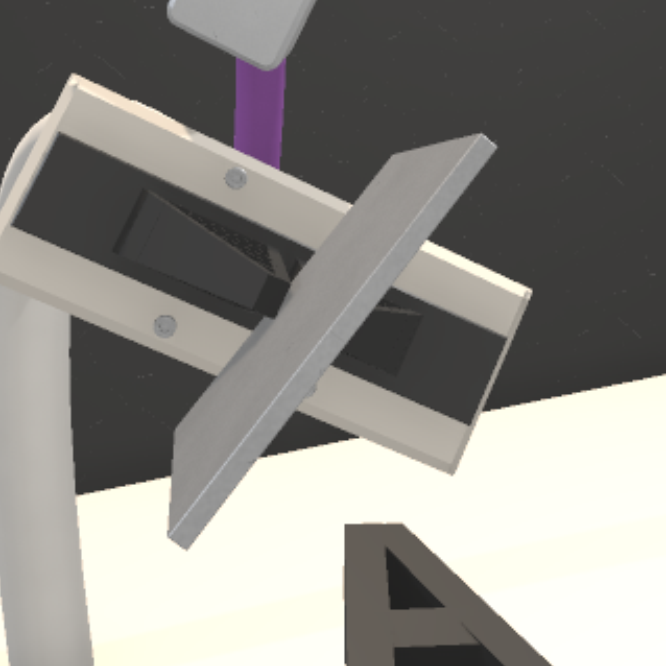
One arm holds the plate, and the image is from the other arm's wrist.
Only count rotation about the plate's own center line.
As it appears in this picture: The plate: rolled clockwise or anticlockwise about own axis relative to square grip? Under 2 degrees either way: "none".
clockwise
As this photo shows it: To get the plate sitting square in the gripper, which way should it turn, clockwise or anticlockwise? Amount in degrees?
14 degrees anticlockwise
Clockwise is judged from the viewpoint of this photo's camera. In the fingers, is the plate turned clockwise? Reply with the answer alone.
yes
